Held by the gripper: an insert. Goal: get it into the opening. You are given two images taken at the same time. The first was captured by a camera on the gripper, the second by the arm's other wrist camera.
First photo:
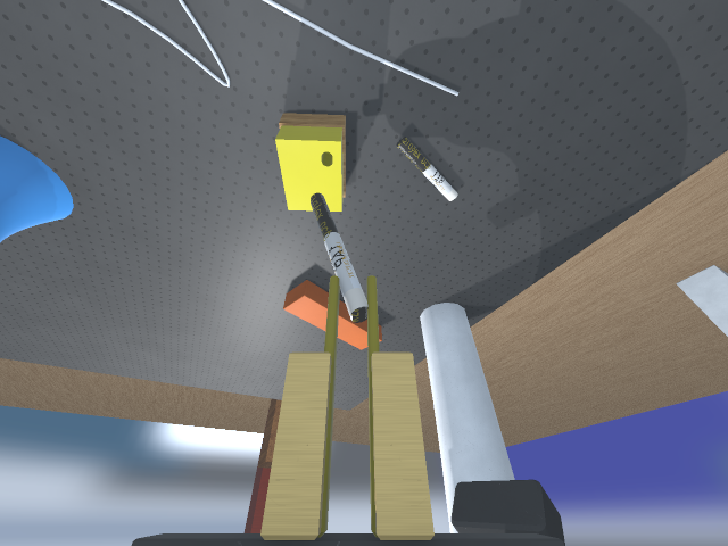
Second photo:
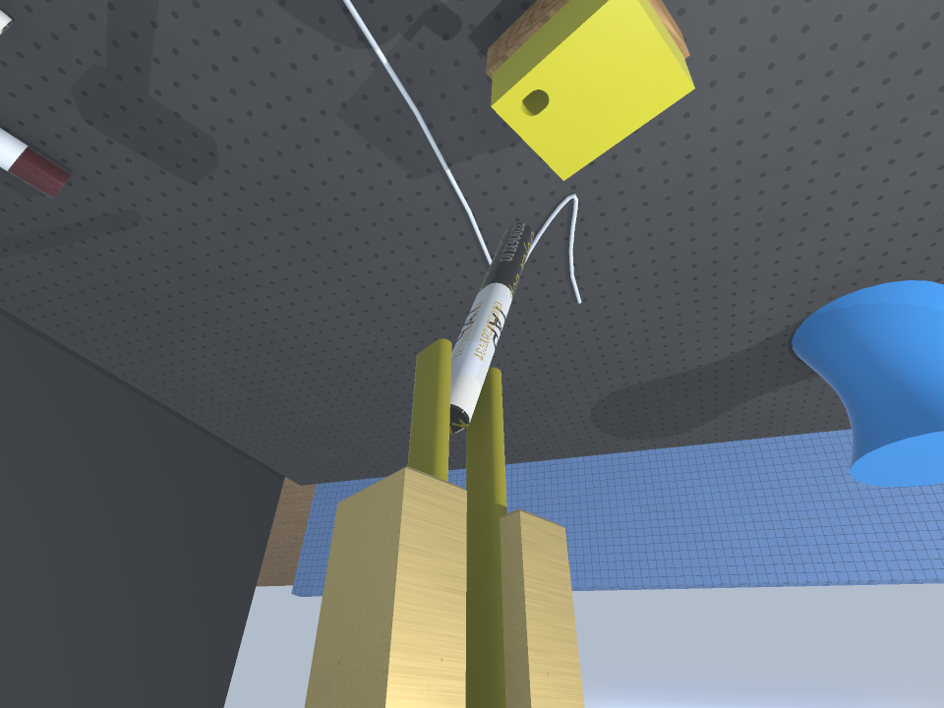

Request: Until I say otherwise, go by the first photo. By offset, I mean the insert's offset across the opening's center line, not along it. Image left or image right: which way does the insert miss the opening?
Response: Image left
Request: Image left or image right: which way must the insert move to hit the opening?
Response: Image right
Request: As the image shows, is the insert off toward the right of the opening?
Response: No
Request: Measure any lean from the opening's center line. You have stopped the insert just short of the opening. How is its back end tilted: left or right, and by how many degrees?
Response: Right, 18°
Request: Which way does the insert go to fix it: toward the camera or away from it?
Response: Away from the camera, 9 mm.
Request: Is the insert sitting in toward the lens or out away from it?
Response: in
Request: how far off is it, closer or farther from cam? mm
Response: closer, 9 mm
